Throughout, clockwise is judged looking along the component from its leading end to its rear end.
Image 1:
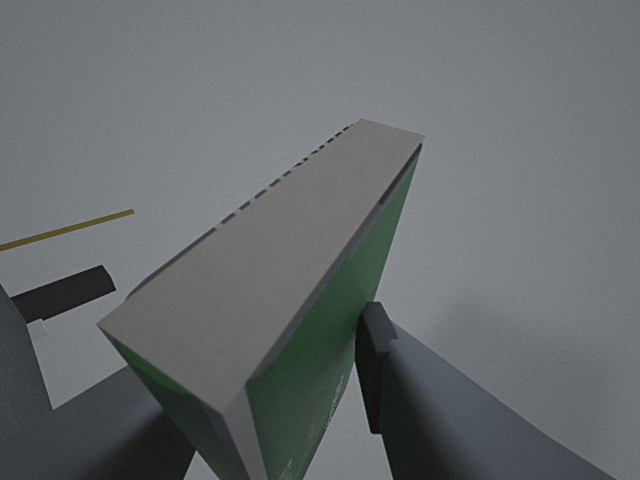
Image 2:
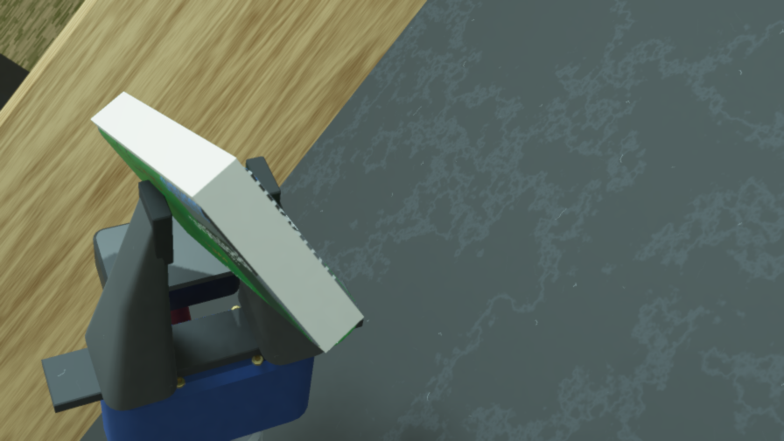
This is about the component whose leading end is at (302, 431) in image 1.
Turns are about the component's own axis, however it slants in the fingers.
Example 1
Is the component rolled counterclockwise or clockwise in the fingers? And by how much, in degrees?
Counterclockwise, 29 degrees
